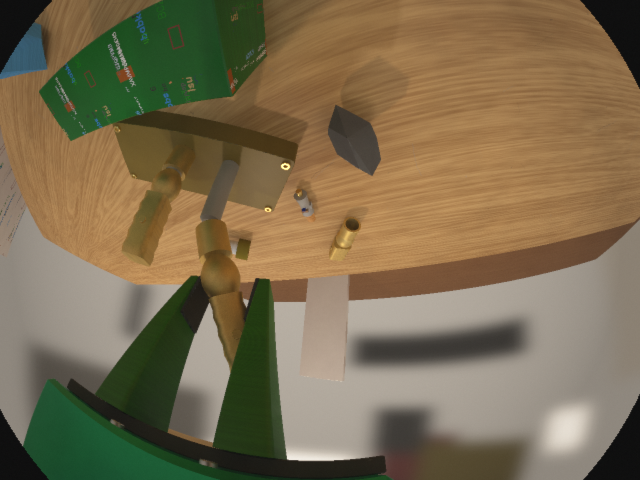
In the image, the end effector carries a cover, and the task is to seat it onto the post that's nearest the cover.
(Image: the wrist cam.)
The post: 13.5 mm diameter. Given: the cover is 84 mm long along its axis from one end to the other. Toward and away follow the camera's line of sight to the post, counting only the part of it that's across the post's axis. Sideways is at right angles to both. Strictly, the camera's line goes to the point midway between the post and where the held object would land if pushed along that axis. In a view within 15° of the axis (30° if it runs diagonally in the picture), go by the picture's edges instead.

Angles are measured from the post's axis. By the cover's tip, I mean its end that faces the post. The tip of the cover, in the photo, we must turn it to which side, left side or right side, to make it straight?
right
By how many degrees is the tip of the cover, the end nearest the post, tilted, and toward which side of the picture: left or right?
23° to the left
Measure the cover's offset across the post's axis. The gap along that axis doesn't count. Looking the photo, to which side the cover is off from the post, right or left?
Right
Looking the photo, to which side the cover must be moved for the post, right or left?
Left
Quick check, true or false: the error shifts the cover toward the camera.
True
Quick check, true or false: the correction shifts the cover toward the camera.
False
